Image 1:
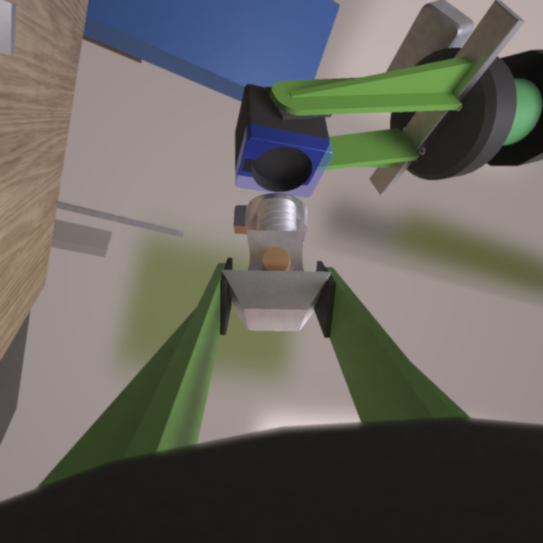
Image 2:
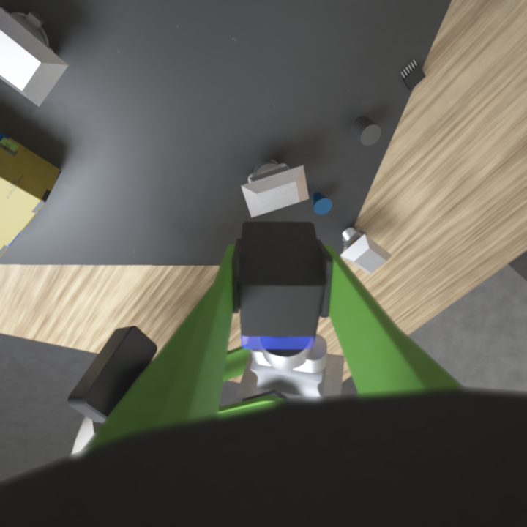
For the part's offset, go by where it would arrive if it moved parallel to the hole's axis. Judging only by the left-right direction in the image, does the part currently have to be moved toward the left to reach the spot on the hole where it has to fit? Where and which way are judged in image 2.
Yes

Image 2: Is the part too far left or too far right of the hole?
right

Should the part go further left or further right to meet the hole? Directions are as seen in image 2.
left

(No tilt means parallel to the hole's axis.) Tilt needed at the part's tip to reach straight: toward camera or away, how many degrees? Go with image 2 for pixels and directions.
Away, 3°

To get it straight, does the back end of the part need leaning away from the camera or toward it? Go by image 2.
Toward the camera

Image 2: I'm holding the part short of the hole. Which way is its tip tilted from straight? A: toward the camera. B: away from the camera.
A

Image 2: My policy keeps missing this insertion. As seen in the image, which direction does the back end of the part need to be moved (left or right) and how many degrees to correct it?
Left, 8 degrees

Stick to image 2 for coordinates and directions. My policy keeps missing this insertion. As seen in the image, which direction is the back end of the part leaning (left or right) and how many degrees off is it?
Right, 8 degrees

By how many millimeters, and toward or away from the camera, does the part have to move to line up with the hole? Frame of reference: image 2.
3.2 mm toward the camera.
